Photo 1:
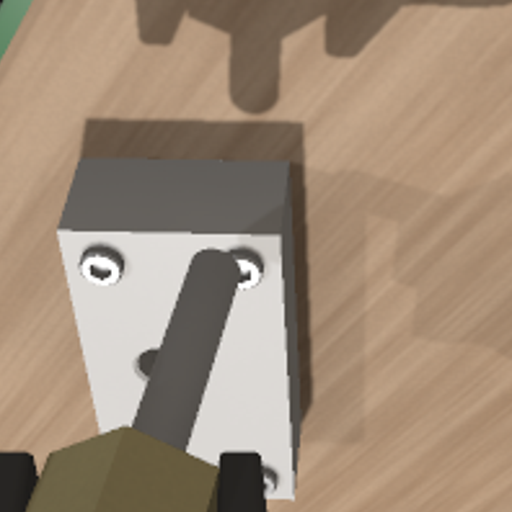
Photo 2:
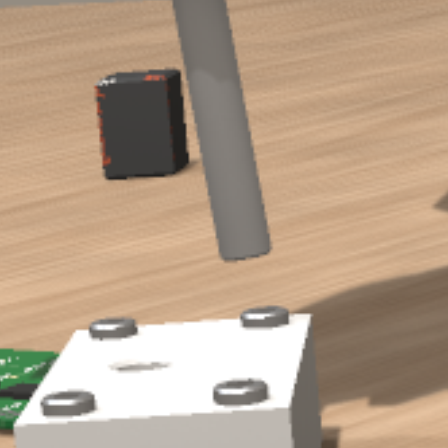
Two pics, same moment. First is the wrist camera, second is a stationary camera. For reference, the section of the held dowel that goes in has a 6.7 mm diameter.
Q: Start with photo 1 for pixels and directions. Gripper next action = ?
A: Tilt the held dowel's tail end 6 degrees right, pivoting on its leading end. Move the held dowel 4.9 mm left and 29.0 mm away from the camera. Then push it straight in.
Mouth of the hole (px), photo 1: (161, 368)
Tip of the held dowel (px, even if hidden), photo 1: (216, 266)
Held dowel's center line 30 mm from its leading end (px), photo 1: (160, 433)
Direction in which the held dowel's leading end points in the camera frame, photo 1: [0.17, -0.70, 0.70]
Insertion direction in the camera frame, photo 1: [0.07, -0.73, 0.68]
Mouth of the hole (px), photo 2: (143, 364)
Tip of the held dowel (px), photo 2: (246, 256)
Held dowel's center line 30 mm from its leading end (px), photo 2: (203, 27)
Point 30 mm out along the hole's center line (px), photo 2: (119, 117)
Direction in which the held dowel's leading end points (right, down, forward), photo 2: [0.19, 0.98, 0.08]
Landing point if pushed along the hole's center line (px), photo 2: (252, 316)
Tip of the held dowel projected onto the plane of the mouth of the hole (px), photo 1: (223, 228)
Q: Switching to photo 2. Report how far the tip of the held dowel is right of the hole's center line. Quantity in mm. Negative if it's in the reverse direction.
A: 13.9
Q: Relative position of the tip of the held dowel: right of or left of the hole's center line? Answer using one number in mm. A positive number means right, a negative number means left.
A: 13.9
